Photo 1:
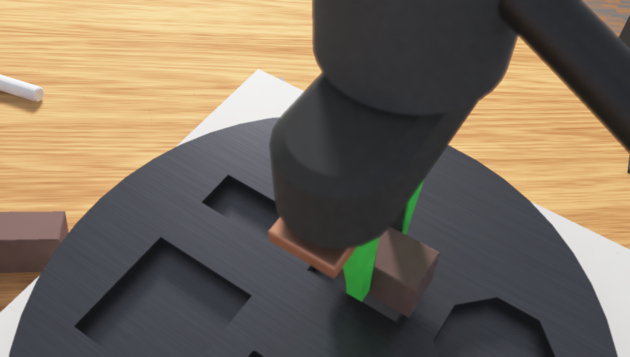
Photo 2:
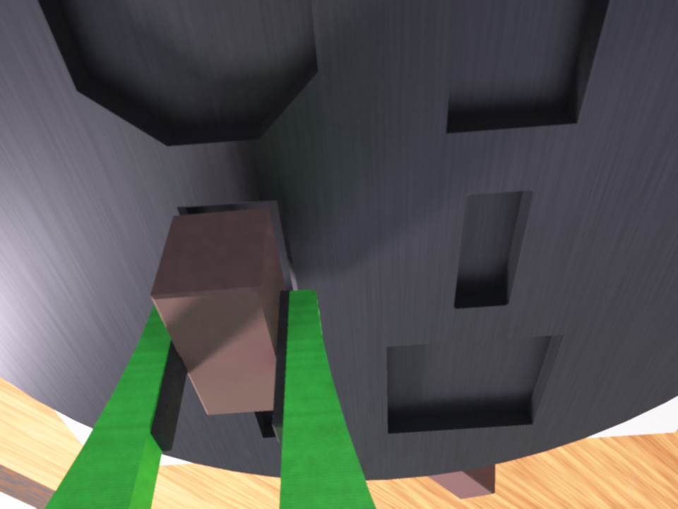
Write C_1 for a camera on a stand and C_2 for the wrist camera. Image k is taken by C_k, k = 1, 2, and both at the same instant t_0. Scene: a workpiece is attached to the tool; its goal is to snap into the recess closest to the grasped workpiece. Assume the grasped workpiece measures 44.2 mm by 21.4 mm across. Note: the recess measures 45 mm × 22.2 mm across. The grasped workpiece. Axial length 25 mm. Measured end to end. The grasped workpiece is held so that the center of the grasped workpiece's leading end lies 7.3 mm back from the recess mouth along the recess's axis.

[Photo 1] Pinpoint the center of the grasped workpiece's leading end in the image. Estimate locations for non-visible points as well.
(376, 274)

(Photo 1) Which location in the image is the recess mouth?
(365, 276)

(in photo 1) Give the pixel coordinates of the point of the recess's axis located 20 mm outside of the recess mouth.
(367, 253)

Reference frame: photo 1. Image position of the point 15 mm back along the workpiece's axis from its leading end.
(379, 257)

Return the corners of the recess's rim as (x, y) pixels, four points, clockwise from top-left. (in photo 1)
(337, 235), (419, 282), (395, 320), (311, 269)

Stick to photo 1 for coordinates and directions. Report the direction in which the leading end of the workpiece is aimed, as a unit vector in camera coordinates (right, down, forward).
[0.00, 0.60, 0.80]

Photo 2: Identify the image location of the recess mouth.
(247, 273)

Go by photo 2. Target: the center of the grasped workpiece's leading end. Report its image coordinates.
(241, 278)

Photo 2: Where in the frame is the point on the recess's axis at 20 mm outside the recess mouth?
(240, 332)

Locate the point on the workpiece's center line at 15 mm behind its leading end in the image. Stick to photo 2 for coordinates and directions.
(234, 324)

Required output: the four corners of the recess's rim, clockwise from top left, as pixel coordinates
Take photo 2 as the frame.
(184, 211), (276, 204), (298, 323), (224, 328)

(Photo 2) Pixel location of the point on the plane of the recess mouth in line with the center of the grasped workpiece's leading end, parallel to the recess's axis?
(243, 257)

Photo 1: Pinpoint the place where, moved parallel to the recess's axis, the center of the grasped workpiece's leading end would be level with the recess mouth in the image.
(375, 282)

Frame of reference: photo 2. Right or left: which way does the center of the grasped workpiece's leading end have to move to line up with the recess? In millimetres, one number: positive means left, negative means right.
-1.5

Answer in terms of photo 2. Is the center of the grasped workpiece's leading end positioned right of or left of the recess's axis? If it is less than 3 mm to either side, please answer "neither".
neither

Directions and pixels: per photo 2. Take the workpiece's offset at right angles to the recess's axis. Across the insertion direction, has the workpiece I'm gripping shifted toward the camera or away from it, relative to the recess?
It has shifted toward the camera.

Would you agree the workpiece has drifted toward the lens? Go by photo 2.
Yes

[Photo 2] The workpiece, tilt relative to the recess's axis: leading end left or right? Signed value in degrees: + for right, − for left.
0.0
